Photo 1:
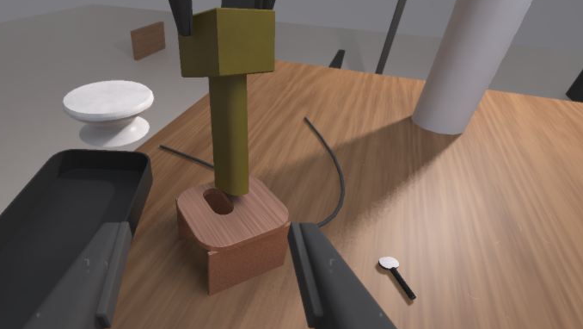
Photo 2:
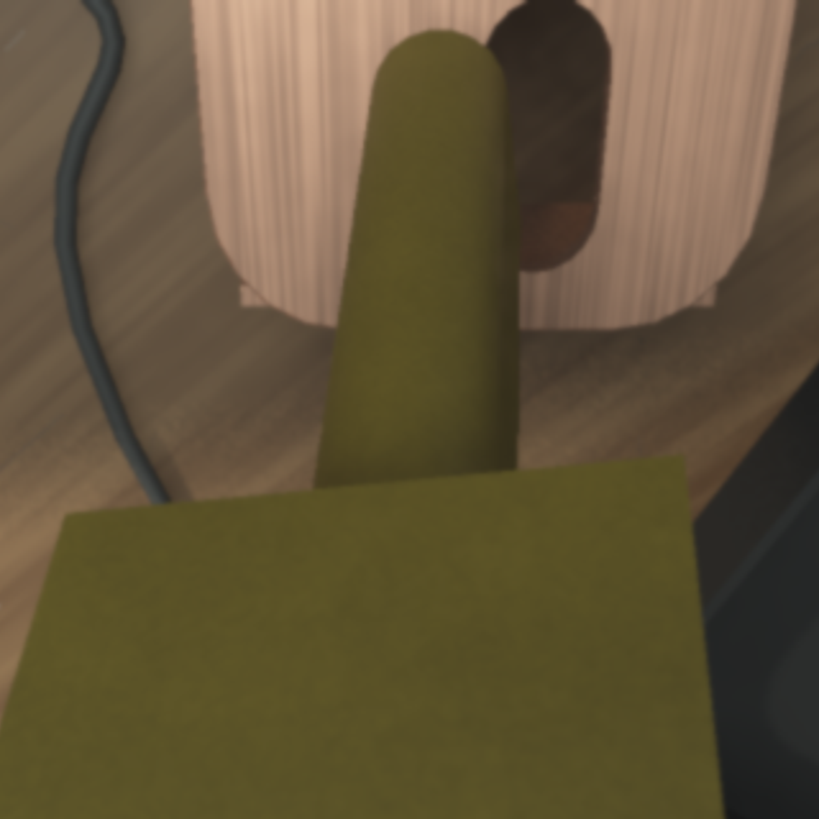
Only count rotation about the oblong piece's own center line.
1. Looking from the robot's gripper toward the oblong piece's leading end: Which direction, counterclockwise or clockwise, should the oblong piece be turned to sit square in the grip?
Clockwise
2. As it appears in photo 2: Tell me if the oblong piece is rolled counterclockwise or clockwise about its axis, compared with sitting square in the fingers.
Counterclockwise
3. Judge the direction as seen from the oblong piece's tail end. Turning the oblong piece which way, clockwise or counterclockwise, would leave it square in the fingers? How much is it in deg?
10.3 degrees clockwise
